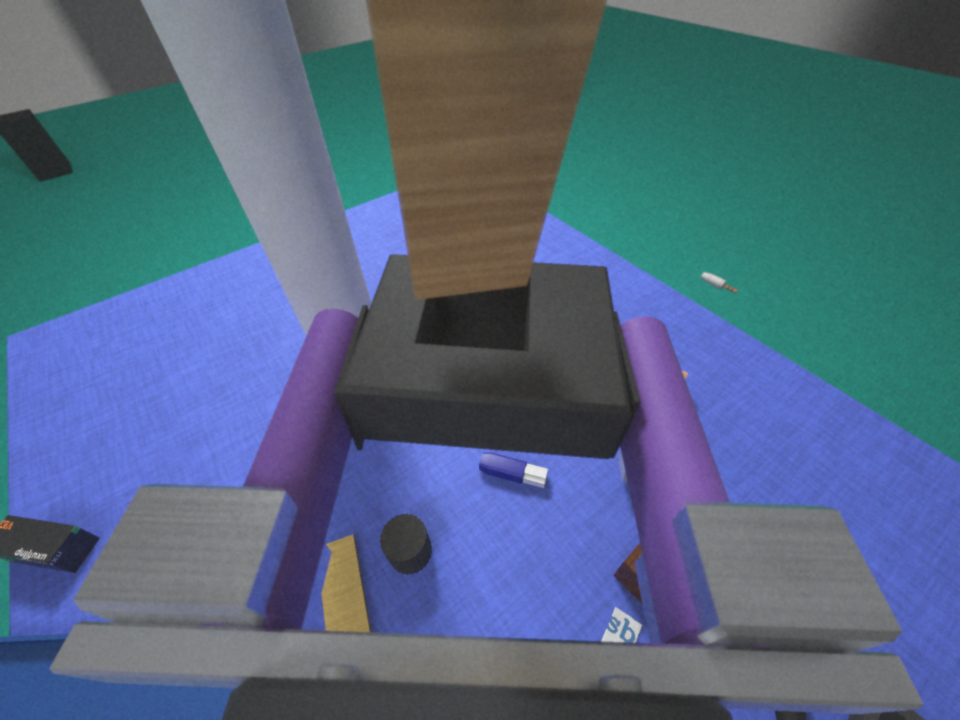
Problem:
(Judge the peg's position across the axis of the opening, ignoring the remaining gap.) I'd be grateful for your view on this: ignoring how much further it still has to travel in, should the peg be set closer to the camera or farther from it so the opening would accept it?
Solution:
farther
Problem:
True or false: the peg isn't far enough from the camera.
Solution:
True
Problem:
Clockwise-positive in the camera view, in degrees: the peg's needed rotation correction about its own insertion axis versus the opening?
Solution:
16°
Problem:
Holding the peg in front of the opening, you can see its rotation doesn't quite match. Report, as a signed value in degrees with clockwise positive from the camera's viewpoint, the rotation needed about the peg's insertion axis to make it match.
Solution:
+16 degrees
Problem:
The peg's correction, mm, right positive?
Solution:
2.6 mm
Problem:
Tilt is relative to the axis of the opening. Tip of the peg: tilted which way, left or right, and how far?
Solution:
2° to the left
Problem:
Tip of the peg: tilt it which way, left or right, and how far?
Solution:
2° to the right
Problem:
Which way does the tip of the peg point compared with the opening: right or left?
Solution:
Left
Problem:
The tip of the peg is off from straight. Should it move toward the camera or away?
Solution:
toward
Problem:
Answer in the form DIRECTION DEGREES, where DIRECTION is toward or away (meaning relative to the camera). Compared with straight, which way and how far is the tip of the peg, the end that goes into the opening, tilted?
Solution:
away 18
